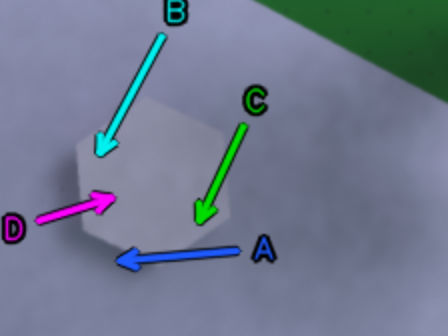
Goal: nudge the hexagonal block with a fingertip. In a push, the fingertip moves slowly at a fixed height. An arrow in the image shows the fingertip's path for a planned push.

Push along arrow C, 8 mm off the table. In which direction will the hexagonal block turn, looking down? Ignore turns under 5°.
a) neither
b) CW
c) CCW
b

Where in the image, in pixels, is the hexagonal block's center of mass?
(151, 183)

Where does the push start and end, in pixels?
From (243, 126) to (199, 220)
